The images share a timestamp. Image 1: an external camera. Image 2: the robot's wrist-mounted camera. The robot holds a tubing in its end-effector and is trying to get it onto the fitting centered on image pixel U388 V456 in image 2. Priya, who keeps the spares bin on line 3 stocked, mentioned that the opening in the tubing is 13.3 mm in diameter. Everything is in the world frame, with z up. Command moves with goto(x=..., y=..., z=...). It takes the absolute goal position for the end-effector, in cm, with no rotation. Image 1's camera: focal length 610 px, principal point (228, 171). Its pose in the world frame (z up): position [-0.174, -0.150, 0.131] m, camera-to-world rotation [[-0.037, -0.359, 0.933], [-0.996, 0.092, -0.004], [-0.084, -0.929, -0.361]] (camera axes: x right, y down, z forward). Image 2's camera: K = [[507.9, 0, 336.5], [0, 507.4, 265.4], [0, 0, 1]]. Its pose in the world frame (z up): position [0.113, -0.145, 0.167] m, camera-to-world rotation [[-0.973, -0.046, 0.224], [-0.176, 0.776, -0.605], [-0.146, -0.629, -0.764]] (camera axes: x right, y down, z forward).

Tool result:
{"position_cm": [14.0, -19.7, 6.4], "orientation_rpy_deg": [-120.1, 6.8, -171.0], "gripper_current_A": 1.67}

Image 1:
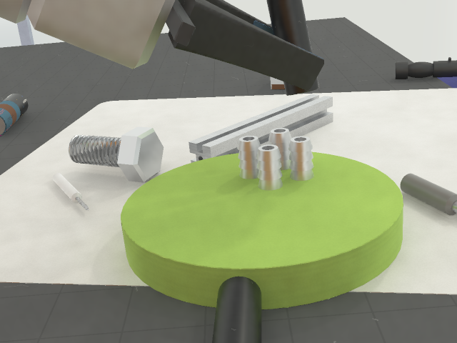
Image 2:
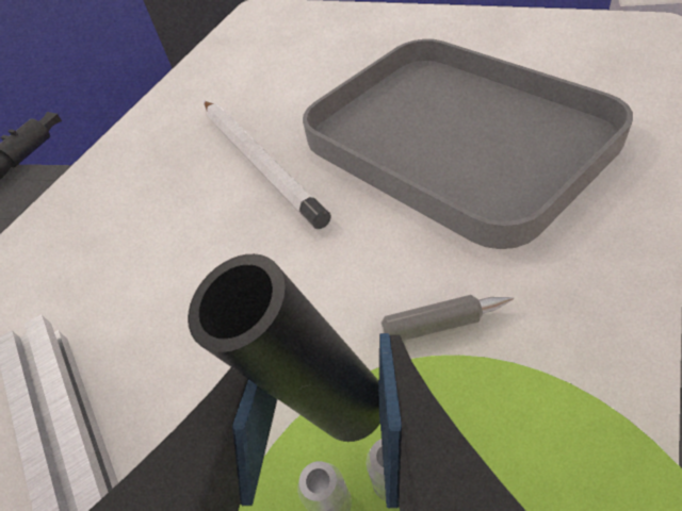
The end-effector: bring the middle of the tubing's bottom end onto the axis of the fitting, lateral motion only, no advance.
goto(x=13.2, y=-19.4, z=6.4)
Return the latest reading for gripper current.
1.67 A
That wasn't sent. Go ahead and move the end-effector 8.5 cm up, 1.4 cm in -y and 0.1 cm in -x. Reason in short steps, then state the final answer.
Now at [14.0, -19.7, 6.4]
Move by [-0.1, -1.4, 8.5]
x: 14.0 - 0.1 = 13.9
y: -19.7 - 1.4 = -21.1
z: 6.4 + 8.5 = 14.9
Answer: goto(x=13.9, y=-21.1, z=14.9)
